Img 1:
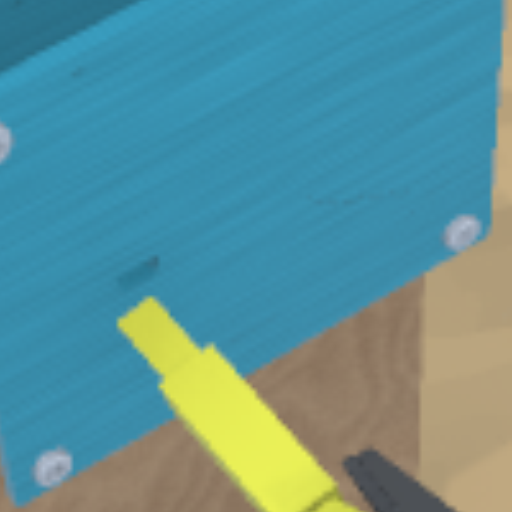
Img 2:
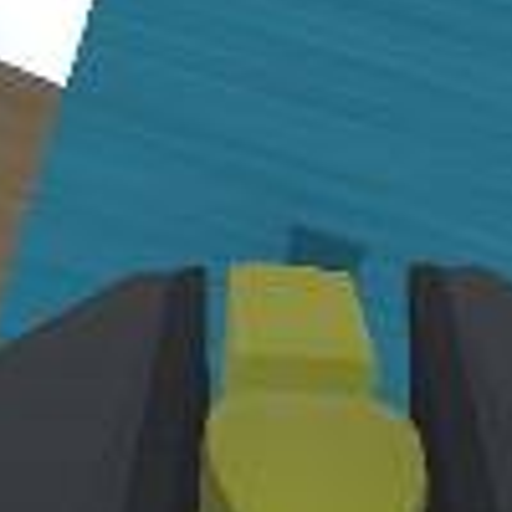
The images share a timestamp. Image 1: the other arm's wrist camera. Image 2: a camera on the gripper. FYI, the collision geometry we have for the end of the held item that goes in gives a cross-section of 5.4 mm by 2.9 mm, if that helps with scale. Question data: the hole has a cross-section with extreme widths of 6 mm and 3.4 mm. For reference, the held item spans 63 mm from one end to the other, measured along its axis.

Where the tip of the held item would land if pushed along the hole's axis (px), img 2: (279, 273)
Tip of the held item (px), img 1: (136, 314)
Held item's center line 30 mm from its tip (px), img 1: (281, 480)
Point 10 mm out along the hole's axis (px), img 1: (184, 329)
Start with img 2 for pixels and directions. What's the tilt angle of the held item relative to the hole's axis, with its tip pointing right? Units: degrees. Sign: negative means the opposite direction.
-1
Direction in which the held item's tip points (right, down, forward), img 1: [-0.59, -0.66, 0.46]
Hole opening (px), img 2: (323, 258)
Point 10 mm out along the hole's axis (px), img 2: (328, 291)
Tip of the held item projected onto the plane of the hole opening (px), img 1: (120, 295)
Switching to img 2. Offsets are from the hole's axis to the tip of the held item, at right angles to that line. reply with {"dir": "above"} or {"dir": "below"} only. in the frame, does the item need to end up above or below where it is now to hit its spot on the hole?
{"dir": "above"}
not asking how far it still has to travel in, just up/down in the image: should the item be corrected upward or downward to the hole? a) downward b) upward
b
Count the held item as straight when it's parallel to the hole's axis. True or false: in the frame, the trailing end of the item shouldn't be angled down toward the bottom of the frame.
False
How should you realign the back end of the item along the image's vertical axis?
Tilt it down
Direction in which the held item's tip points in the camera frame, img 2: [-0.07, 0.05, 1.00]
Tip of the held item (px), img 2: (280, 285)
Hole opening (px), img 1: (138, 274)
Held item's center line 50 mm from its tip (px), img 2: (311, 495)
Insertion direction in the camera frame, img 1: [-0.58, -0.69, 0.43]
